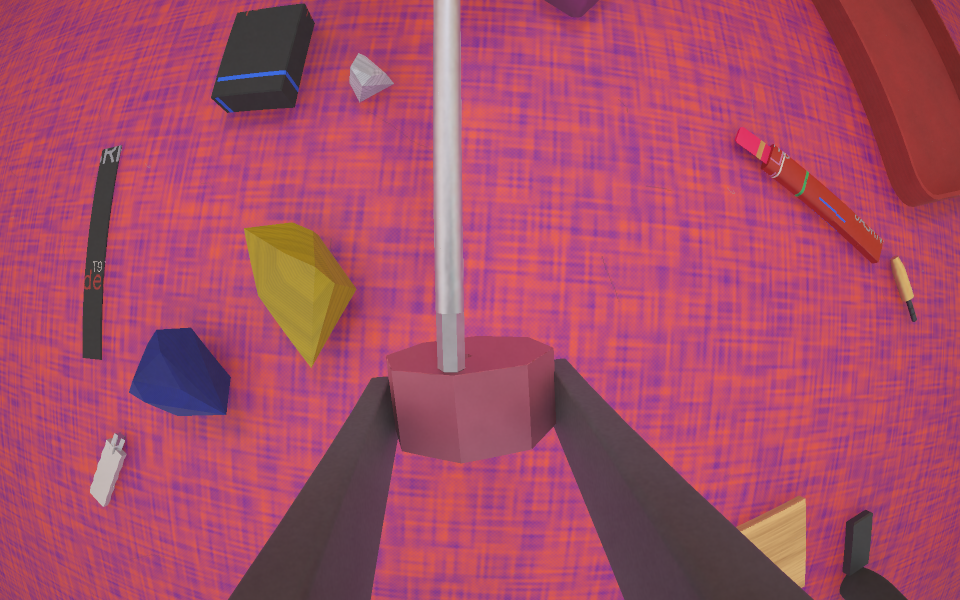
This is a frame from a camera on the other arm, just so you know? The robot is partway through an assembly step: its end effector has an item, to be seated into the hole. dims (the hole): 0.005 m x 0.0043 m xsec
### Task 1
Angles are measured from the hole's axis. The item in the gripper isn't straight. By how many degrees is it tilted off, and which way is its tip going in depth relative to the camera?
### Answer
2.3°, tip away from the camera
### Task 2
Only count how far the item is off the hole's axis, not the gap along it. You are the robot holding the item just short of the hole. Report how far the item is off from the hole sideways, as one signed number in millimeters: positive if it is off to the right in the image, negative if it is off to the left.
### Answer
-1.7 mm
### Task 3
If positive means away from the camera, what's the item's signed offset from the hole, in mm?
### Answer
-10.6 mm
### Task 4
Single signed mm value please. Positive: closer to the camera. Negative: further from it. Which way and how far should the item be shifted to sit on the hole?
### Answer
-10.6
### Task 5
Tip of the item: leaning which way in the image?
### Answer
Left
